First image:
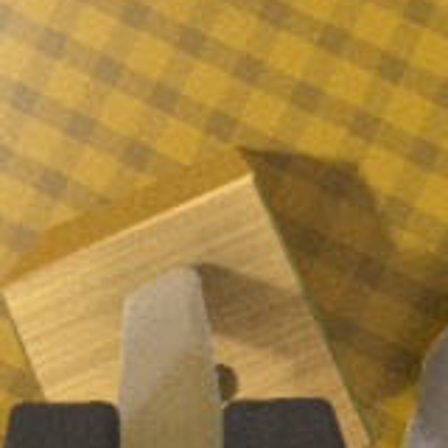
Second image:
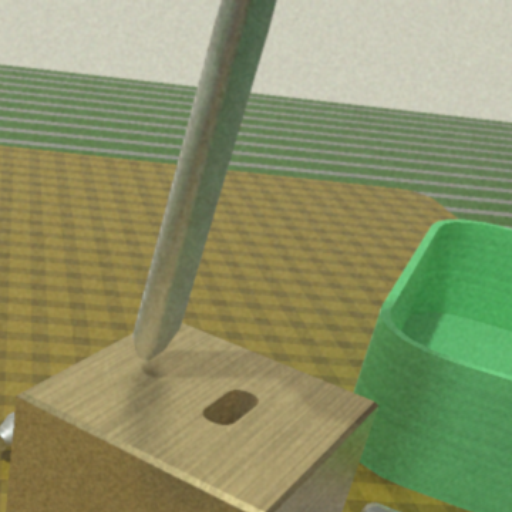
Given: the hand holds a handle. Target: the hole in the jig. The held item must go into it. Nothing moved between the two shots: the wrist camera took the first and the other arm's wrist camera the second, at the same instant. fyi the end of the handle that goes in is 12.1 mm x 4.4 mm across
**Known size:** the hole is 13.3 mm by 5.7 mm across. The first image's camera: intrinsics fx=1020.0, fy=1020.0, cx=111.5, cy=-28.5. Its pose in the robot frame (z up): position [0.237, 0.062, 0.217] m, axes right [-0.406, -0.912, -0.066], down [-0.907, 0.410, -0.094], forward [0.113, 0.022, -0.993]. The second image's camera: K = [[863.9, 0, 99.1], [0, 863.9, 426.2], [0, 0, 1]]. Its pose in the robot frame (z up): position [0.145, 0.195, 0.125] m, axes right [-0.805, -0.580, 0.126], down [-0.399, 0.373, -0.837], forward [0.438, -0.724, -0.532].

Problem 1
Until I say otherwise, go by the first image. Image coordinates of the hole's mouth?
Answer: (197, 393)
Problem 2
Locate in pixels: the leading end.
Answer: (161, 285)
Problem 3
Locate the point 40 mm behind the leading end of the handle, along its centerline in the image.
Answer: (167, 395)
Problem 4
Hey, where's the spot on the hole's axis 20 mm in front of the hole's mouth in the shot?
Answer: (200, 441)
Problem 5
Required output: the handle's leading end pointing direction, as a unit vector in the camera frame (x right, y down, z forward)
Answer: [0.03, 0.00, 1.00]
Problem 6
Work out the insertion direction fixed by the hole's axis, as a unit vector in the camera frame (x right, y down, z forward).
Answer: [0.07, 0.09, 0.99]
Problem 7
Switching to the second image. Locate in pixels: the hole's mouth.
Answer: (231, 406)
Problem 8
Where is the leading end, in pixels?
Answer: (151, 351)
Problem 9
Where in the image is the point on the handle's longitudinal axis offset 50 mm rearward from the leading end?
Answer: (237, 45)
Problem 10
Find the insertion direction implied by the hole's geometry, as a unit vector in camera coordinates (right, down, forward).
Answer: [-0.13, 0.84, 0.53]
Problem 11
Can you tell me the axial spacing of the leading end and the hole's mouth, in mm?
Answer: 2.5 mm
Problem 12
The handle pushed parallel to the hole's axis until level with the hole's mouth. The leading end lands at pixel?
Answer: (149, 364)
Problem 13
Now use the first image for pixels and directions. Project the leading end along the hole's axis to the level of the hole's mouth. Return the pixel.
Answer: (162, 281)
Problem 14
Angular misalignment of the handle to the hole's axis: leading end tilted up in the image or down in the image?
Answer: up
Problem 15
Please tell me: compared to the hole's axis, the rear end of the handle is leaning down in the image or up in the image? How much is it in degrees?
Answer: down, 5°
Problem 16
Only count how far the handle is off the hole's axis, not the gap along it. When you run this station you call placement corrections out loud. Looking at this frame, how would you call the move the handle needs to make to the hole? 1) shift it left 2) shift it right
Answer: 2
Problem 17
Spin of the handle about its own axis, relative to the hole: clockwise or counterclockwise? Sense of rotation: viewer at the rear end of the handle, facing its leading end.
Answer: counterclockwise
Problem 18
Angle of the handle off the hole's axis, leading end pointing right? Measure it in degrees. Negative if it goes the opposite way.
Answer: -2
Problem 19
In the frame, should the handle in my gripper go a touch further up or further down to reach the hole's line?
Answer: down
